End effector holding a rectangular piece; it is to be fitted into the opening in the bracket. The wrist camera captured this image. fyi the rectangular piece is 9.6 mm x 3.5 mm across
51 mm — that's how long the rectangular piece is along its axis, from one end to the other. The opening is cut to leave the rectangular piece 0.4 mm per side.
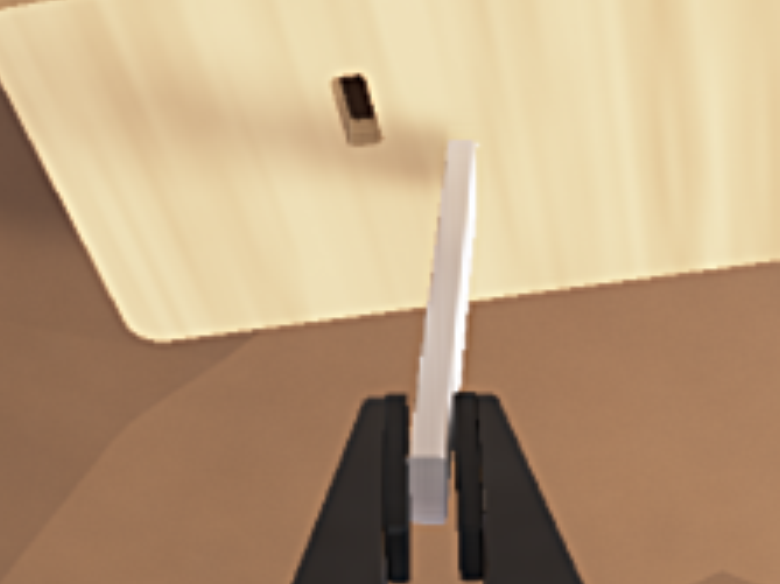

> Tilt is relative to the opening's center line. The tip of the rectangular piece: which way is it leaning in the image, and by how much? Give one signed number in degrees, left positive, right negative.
-4.2°

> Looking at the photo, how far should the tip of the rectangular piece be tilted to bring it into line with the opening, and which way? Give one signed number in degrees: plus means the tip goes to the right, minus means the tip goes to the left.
-4.2°

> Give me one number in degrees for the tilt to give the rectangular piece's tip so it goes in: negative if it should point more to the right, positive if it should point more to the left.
+4.2°

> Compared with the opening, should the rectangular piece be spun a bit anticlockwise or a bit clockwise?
anticlockwise

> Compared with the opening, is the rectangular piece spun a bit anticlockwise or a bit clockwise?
clockwise

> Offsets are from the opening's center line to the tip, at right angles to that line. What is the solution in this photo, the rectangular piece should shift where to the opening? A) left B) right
A

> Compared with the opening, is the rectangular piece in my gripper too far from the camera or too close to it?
It's too far from the camera.

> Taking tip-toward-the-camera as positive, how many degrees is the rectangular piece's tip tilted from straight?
-4.2 degrees
